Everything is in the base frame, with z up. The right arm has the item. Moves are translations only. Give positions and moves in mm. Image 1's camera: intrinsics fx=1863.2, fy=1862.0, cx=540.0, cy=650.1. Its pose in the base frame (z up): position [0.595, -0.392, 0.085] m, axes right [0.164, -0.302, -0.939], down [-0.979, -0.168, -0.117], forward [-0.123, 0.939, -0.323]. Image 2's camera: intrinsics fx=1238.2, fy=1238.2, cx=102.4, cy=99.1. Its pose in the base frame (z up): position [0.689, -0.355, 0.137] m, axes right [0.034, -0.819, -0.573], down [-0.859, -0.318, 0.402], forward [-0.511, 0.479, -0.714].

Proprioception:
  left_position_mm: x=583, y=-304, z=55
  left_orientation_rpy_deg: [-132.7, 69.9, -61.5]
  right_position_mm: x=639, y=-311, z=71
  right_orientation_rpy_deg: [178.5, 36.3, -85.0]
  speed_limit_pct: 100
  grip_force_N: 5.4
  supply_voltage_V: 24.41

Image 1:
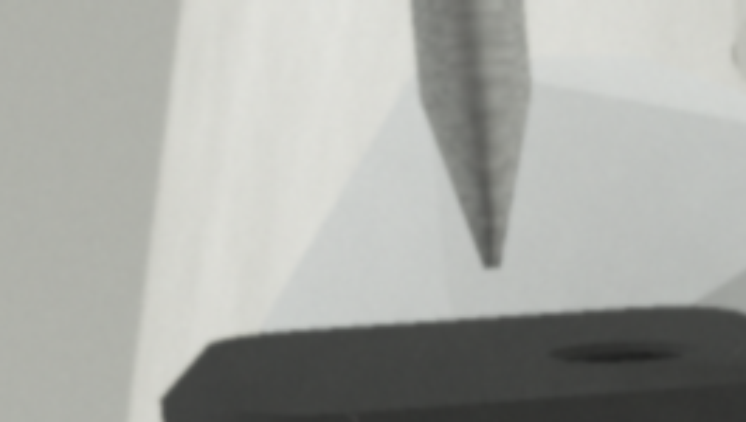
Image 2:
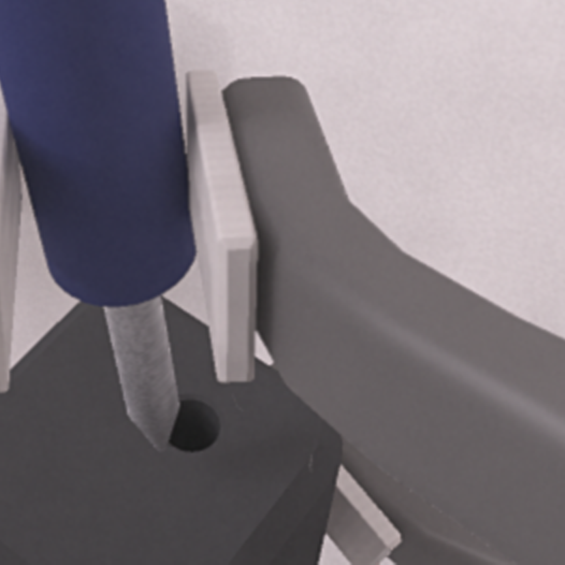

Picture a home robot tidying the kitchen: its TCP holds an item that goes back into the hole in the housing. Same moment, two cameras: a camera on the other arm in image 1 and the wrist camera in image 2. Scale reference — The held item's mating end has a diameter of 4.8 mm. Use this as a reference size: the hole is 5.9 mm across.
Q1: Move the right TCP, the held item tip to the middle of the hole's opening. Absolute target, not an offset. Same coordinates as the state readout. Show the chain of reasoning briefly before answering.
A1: Now at x=639, y=-311, z=71
Move by x=-2, y=1, z=-7
x: 639 - 2 = 637
y: -311 + 1 = -310
z: 71 - 7 = 64
Answer: x=637, y=-310, z=64

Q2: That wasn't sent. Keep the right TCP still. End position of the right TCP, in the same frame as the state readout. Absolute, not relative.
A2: x=639, y=-311, z=71
